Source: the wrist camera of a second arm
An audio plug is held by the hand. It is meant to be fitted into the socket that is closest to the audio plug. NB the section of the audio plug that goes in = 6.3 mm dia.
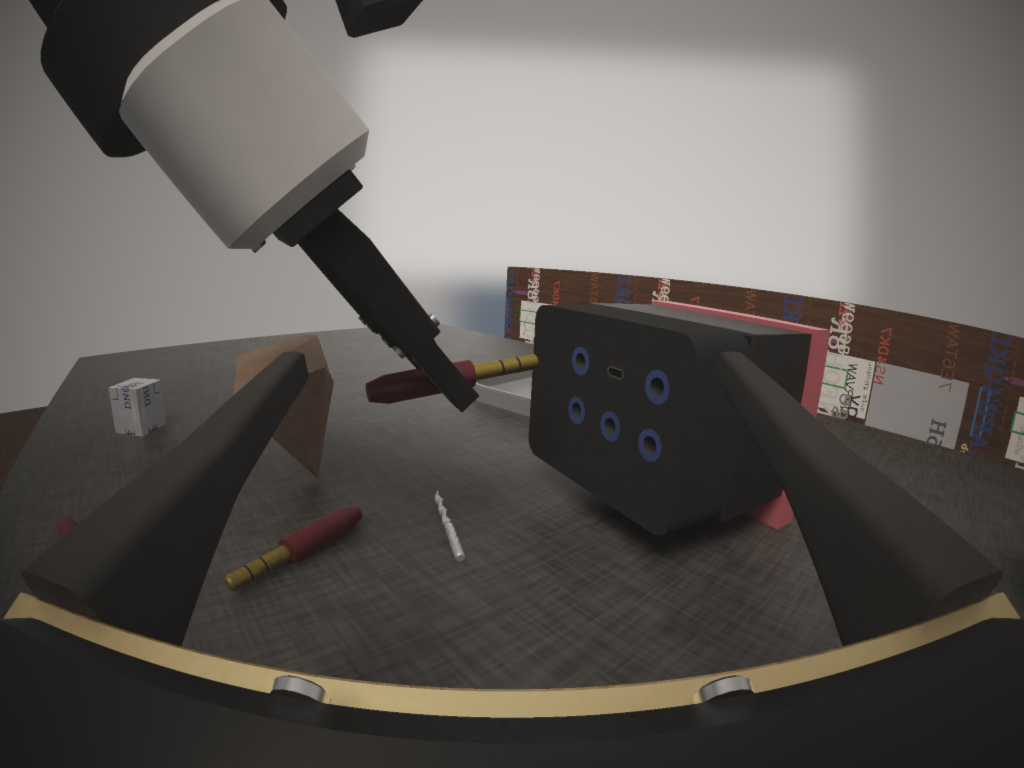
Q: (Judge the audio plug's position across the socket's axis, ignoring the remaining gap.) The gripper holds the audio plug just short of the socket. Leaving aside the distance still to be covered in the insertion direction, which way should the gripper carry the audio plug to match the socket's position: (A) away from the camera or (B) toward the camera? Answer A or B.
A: B
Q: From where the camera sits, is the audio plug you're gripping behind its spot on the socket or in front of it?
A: Behind
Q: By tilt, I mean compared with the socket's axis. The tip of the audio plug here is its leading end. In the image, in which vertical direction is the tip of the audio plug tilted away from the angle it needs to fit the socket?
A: Up
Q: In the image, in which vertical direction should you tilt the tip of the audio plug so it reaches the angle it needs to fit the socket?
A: Down
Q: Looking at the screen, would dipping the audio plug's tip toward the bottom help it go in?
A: Yes
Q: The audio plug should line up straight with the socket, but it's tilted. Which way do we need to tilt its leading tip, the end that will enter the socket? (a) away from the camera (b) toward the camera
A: a
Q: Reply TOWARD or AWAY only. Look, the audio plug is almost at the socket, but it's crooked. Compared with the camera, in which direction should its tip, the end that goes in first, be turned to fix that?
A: AWAY
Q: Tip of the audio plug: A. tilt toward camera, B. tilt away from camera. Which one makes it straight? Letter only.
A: B
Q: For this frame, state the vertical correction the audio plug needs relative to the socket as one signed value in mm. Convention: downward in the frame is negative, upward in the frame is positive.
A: -1.0 mm
